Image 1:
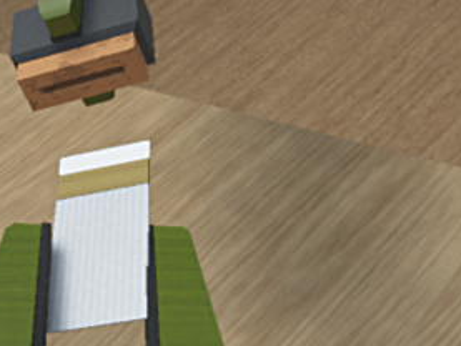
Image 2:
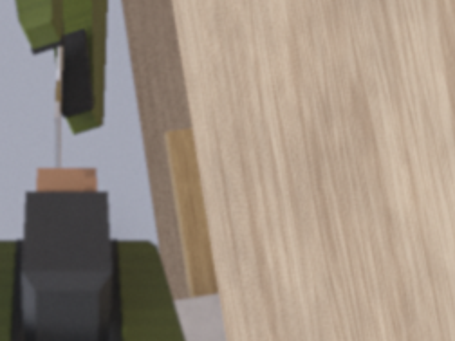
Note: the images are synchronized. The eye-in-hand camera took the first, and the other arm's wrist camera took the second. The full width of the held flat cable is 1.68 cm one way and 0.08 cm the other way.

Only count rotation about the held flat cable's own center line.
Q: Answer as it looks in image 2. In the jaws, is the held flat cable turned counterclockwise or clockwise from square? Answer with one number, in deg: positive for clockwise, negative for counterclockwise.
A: +19.9
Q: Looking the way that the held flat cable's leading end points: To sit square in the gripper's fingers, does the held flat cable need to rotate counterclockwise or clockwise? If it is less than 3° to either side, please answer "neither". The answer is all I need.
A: clockwise
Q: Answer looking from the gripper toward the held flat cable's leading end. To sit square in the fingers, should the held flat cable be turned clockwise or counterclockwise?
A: clockwise
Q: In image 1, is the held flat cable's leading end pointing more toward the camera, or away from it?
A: away
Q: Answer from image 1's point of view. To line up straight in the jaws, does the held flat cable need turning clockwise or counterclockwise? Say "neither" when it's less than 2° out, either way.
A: clockwise
